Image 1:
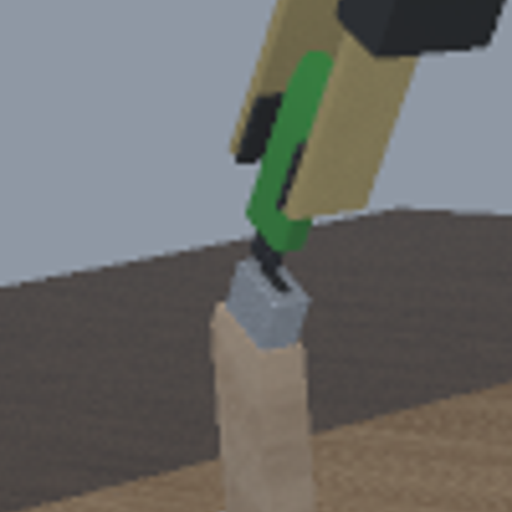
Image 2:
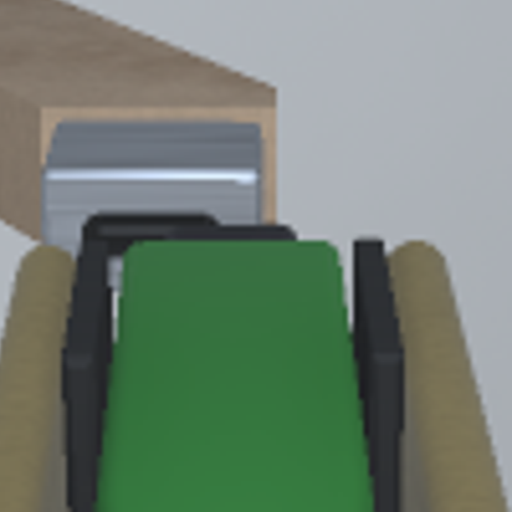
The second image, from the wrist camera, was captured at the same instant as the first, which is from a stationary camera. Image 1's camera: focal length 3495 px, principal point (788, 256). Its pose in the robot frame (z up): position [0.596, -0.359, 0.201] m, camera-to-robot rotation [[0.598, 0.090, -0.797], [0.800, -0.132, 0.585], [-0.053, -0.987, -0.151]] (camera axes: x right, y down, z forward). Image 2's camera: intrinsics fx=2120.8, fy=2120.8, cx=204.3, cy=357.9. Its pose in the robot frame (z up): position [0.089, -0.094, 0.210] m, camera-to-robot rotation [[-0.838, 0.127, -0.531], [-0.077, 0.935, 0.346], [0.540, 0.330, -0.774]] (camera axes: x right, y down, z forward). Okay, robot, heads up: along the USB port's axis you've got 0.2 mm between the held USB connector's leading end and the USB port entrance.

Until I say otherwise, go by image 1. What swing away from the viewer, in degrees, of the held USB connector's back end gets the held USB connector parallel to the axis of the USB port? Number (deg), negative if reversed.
-2

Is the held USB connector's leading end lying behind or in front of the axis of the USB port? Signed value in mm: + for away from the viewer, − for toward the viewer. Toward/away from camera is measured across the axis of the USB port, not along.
3.9

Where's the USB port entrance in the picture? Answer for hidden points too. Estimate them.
(275, 279)

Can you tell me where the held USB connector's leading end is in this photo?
(263, 261)

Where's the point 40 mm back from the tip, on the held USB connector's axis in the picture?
(322, 88)

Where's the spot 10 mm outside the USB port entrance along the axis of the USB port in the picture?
(288, 237)

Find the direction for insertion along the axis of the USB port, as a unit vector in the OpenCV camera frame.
[-0.33, 0.78, 0.54]

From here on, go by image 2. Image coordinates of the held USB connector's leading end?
(231, 241)

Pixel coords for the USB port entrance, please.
(152, 235)

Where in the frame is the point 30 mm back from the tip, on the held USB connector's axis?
(233, 466)

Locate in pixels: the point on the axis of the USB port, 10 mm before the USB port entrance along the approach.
(144, 293)

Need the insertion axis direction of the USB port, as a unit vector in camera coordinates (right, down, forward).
[0.02, -0.39, 0.92]

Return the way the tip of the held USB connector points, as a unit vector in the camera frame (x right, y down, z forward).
[0.01, -0.42, 0.91]

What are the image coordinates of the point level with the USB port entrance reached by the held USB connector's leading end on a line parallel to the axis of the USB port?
(231, 240)

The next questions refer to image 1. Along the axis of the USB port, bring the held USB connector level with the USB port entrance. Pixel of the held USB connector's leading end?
(263, 262)

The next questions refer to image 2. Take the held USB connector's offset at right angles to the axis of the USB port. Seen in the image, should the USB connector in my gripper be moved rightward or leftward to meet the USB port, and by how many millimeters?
Leftward, 5.0 mm

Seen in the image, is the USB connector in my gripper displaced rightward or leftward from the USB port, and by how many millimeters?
Rightward, 5.0 mm
